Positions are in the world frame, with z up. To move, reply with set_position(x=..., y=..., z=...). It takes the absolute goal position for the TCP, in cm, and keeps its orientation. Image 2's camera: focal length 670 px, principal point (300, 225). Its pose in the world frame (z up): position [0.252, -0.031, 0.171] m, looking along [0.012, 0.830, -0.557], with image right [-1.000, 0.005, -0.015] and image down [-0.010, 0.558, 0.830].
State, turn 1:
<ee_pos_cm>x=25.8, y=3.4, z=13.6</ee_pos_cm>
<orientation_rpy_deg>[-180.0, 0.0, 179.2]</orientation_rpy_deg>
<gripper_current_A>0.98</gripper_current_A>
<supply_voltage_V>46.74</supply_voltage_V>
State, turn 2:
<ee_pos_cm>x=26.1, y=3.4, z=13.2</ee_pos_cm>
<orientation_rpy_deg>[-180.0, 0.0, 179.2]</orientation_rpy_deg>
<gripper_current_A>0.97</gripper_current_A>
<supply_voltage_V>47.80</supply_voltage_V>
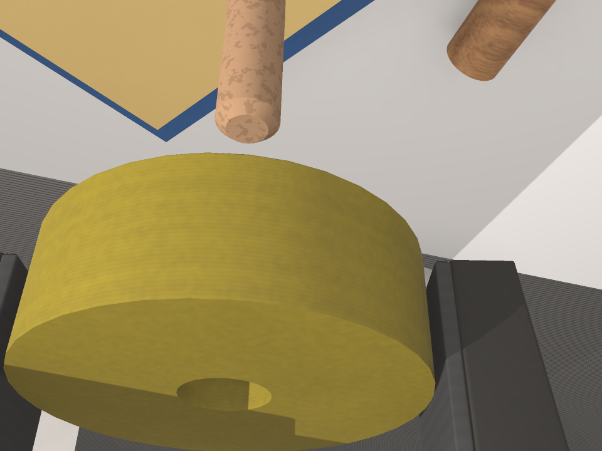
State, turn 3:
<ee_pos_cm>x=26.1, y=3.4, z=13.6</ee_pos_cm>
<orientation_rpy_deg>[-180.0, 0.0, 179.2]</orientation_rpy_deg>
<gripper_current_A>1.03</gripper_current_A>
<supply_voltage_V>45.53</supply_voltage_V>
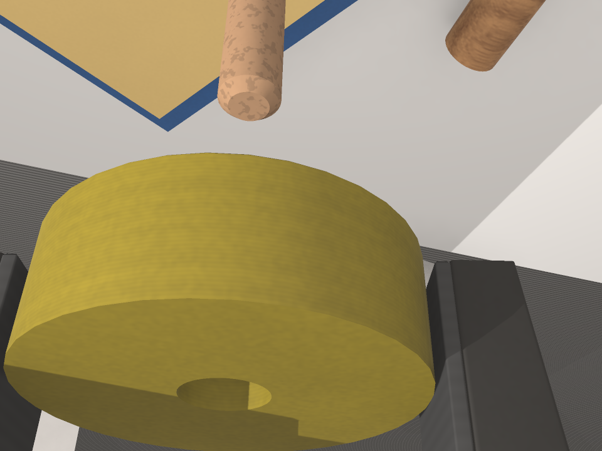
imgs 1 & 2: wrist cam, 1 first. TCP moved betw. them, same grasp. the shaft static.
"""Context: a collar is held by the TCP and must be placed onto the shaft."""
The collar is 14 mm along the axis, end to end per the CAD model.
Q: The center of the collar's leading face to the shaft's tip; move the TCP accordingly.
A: set_position(x=26.1, y=3.4, z=11.0)
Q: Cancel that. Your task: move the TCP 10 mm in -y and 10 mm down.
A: set_position(x=26.1, y=2.4, z=12.6)
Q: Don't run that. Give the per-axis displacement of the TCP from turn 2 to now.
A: x=0.0, y=0.0, z=0.4
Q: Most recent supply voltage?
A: 45.53 V
